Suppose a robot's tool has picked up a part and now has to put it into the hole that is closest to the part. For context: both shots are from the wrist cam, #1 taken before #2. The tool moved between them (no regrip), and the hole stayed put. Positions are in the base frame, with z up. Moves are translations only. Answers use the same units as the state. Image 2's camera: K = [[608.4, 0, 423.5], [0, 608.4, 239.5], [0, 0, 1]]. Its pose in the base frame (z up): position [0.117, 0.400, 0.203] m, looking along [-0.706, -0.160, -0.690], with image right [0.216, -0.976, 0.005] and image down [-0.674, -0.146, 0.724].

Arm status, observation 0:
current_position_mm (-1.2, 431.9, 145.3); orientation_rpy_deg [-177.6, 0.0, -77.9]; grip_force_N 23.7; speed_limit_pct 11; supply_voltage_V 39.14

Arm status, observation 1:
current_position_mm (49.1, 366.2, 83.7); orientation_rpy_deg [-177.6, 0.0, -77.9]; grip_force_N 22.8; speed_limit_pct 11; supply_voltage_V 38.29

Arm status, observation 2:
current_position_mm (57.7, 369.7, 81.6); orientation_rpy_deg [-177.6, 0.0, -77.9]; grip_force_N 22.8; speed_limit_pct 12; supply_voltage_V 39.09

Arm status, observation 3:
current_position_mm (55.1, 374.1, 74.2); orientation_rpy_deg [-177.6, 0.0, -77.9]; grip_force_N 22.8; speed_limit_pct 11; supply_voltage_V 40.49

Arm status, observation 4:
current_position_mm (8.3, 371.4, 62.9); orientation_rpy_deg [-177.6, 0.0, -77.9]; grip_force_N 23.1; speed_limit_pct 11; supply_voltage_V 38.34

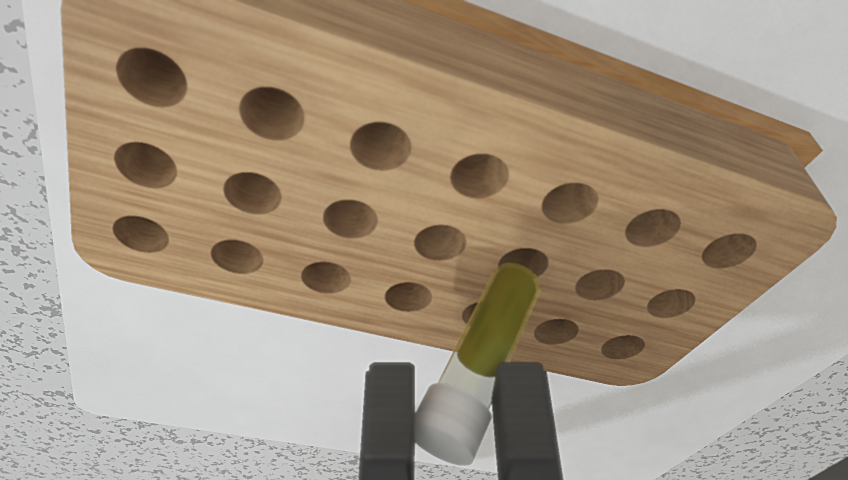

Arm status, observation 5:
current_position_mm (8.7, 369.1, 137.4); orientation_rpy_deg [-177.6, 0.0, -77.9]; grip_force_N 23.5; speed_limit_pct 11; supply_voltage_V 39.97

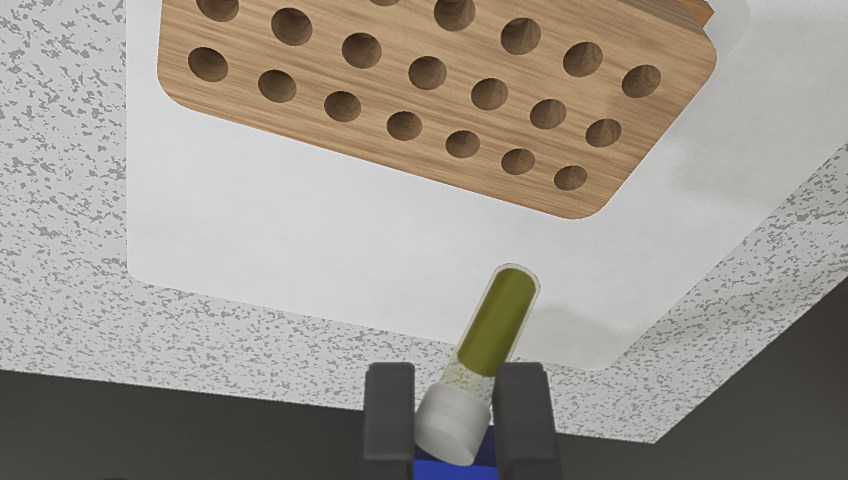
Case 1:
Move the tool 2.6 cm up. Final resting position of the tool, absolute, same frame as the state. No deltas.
(8.7, 369.1, 163.4)

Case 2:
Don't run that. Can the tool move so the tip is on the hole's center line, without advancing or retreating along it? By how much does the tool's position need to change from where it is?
(-0.7, 0.3, 0.0)

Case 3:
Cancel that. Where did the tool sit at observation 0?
(-1.2, 431.9, 145.3)
